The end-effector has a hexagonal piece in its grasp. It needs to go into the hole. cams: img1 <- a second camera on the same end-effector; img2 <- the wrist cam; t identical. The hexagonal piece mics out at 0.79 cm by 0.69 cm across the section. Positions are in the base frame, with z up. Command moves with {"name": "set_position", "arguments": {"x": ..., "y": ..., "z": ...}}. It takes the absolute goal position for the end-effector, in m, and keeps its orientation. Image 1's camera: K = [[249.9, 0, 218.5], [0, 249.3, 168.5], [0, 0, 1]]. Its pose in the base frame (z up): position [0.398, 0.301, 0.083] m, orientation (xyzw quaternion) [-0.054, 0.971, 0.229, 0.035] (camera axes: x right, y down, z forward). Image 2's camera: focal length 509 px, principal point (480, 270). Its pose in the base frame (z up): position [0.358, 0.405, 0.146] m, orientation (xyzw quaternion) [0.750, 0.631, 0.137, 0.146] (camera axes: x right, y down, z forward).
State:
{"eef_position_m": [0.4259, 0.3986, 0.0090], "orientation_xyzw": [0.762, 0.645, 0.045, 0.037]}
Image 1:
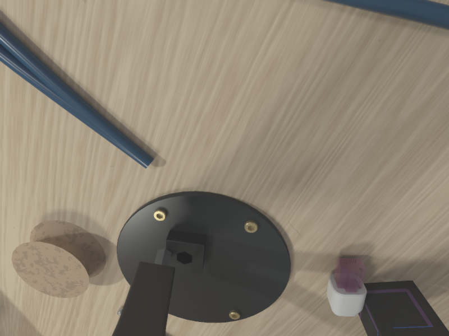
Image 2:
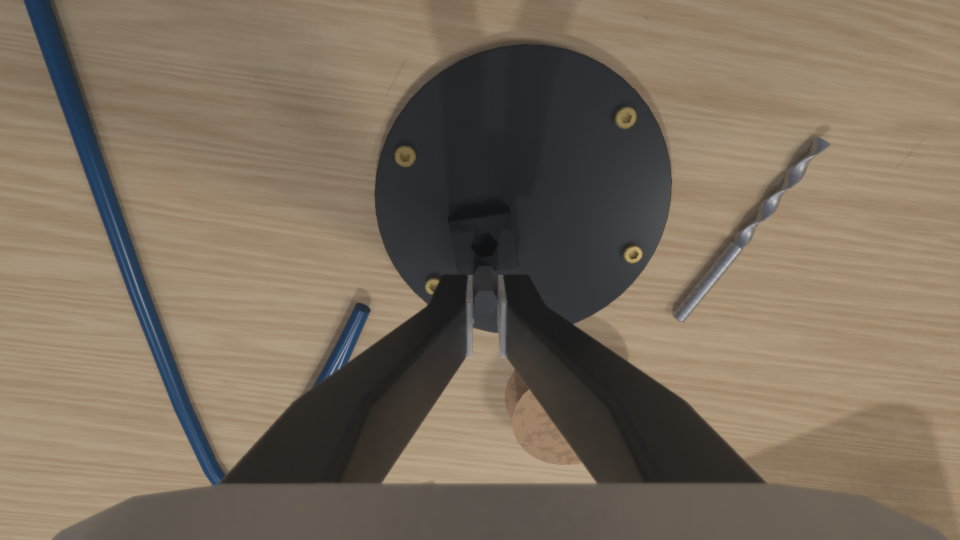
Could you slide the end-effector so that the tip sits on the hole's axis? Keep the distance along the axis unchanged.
{"name": "set_position", "arguments": {"x": 0.4154, "y": 0.4001, "z": 0.0090}}
